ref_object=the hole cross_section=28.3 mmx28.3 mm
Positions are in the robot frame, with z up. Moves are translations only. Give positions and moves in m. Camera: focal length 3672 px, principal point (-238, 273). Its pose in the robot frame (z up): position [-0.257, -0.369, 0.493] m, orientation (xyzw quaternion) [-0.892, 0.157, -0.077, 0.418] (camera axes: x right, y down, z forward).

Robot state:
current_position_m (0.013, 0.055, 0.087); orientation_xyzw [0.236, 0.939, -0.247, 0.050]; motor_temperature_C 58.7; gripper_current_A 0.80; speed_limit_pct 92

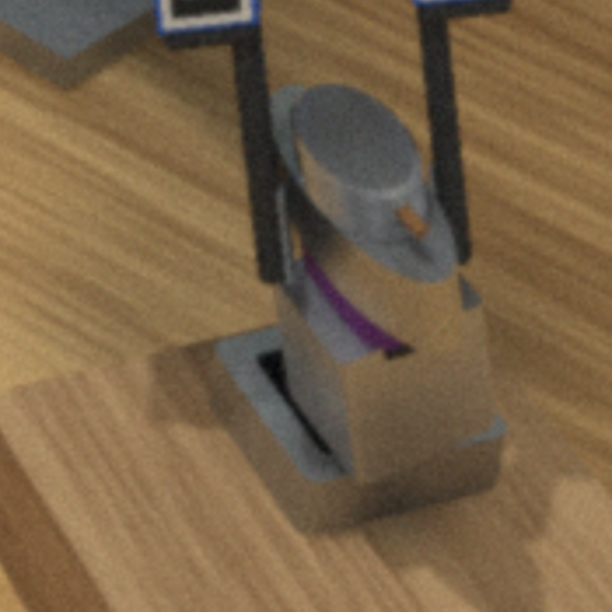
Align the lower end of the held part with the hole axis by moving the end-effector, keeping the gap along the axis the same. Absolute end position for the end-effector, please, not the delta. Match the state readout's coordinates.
(0.013, 0.067, 0.087)
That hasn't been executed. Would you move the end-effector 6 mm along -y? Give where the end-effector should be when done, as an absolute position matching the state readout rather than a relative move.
(0.013, 0.049, 0.087)
